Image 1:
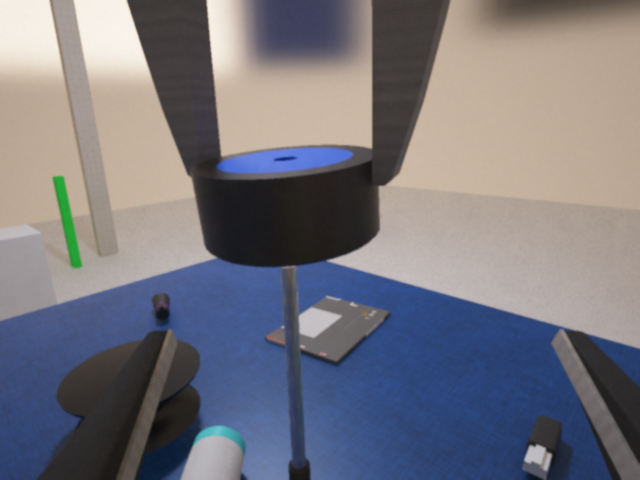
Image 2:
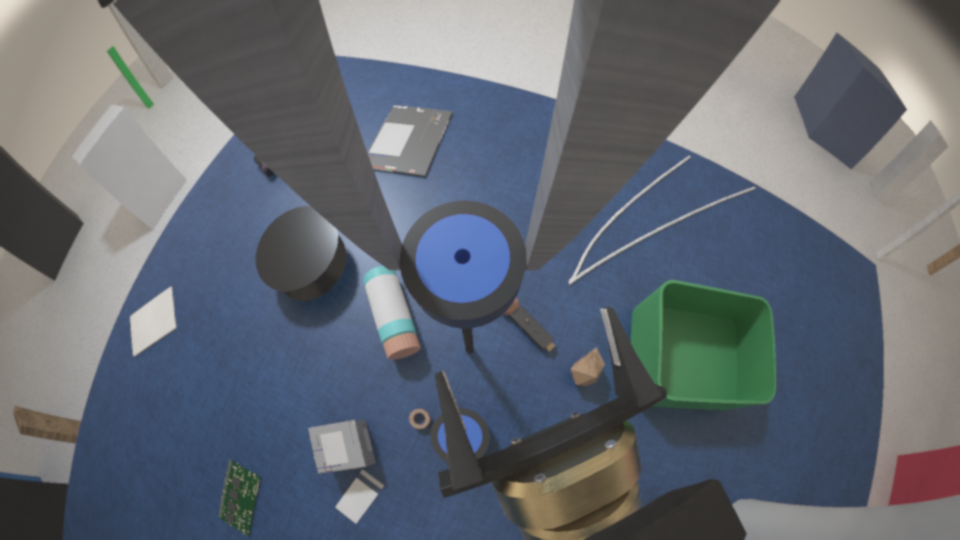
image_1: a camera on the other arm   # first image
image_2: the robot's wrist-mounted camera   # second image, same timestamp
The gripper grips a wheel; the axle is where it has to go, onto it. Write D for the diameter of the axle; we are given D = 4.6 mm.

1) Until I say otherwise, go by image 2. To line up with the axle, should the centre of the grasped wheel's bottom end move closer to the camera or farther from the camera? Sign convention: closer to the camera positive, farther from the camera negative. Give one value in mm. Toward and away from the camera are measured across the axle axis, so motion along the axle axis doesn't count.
-2.0
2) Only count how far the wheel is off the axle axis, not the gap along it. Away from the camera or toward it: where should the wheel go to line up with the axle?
Away from it
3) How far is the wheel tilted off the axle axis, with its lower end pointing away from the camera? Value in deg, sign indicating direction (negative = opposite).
+5.1
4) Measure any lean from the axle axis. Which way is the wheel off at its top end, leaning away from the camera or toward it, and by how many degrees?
Toward the camera, 5.1°
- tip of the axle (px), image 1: (288, 265)
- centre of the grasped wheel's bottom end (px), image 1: (293, 232)
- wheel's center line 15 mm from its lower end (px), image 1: (287, 177)
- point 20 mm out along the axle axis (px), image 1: (284, 195)
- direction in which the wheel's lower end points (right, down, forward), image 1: [0.08, 0.93, 0.35]
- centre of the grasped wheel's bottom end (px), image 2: (465, 273)
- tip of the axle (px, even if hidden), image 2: (460, 279)
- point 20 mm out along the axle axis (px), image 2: (457, 259)
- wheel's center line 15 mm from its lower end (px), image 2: (463, 260)
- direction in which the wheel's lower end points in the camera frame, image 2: [0.02, 0.32, 0.95]
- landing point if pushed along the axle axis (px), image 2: (466, 282)
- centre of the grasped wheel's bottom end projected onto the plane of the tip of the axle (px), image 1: (294, 268)
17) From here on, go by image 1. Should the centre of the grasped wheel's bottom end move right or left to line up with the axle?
left
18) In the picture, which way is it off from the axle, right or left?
right
